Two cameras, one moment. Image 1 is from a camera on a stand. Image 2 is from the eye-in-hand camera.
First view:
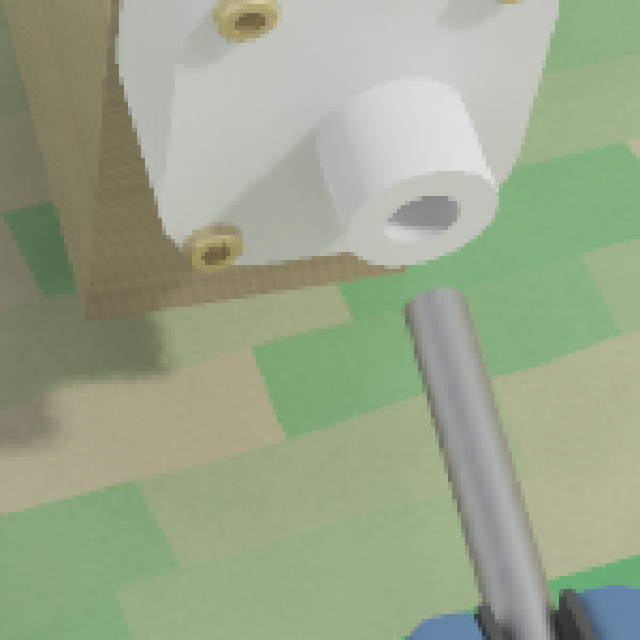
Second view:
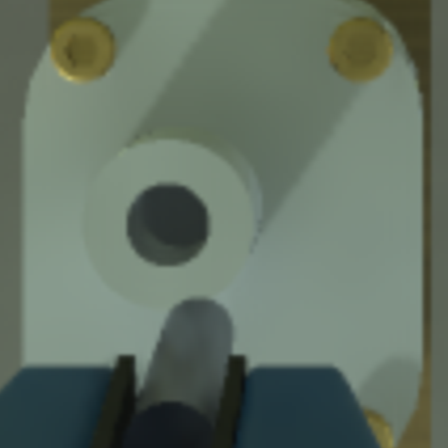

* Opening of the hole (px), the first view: (422, 219)
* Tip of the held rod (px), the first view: (435, 305)
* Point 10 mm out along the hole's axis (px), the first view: (455, 309)
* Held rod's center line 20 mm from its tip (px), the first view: (492, 512)
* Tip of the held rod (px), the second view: (198, 333)
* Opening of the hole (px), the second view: (167, 225)
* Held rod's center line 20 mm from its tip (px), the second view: (186, 381)
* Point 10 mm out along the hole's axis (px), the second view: (154, 243)
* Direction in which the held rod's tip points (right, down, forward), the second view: [-0.06, 0.02, 1.00]
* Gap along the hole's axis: 13.3 mm
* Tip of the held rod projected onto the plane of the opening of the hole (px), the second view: (213, 301)
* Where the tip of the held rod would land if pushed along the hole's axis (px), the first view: (391, 183)

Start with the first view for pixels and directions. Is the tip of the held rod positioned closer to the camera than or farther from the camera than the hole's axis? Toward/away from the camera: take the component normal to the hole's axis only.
Closer

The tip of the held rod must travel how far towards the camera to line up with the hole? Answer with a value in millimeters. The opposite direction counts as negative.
-7.3

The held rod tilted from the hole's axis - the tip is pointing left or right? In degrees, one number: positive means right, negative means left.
4

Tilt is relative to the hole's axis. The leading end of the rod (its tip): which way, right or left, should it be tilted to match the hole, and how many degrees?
Left, 4°

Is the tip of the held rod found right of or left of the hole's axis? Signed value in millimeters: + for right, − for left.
-1.5

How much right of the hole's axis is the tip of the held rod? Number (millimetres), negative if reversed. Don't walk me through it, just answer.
-1.5

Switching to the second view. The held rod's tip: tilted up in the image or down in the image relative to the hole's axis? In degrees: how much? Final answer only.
2° down

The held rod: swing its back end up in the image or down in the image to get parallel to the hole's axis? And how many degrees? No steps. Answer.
2° down
